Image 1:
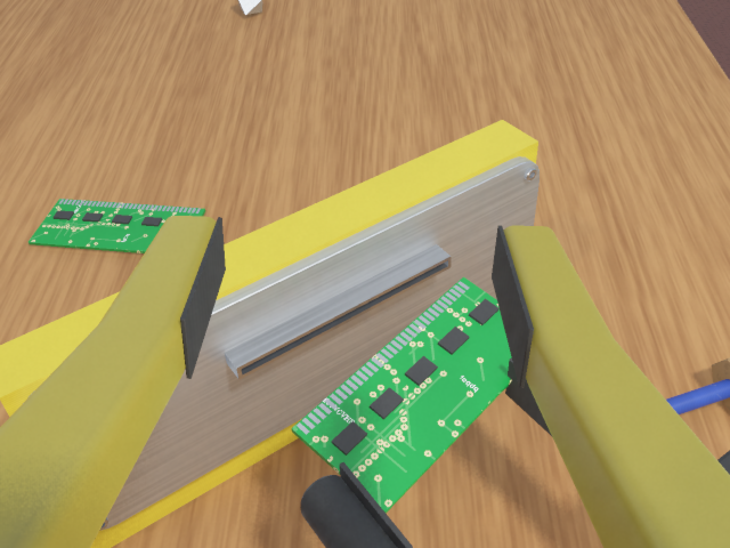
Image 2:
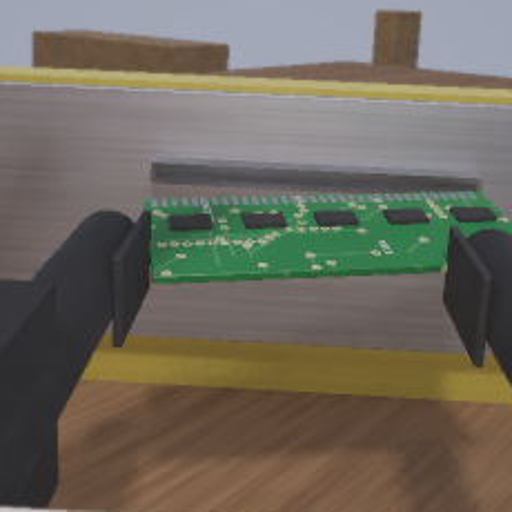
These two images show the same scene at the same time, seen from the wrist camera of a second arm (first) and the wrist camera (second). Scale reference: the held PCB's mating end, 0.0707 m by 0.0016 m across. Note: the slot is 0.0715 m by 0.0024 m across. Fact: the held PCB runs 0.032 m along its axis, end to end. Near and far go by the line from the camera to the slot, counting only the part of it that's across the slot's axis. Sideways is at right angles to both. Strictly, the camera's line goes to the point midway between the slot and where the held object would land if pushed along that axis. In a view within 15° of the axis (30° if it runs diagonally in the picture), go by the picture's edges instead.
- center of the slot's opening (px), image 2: x=315, y=181
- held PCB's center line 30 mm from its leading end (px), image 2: x=357, y=267
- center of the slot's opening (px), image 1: x=351, y=314
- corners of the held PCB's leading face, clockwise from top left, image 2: x=150, y=198, x=472, y=191, x=471, y=198, x=150, y=206
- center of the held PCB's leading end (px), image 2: x=316, y=198
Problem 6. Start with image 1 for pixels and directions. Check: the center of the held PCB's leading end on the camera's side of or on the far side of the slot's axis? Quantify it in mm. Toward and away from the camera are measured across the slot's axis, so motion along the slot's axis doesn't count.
camera's side, 0.1 mm
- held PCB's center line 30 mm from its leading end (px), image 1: x=470, y=415
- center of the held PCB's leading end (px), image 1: x=384, y=347
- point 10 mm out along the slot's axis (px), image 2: x=316, y=191
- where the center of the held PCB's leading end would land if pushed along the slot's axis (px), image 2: x=314, y=180
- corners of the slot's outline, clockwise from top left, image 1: x=243, y=368, x=446, y=261, x=446, y=267, x=244, y=374
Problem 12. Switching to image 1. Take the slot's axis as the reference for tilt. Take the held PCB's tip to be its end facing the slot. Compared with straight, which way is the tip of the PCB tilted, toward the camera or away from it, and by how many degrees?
Toward the camera, 14°
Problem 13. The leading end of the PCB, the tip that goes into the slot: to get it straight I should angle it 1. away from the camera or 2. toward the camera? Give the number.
1
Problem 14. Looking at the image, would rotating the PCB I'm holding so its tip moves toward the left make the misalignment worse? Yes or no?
Yes
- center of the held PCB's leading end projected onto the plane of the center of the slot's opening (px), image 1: x=351, y=314
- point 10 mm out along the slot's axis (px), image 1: x=371, y=334
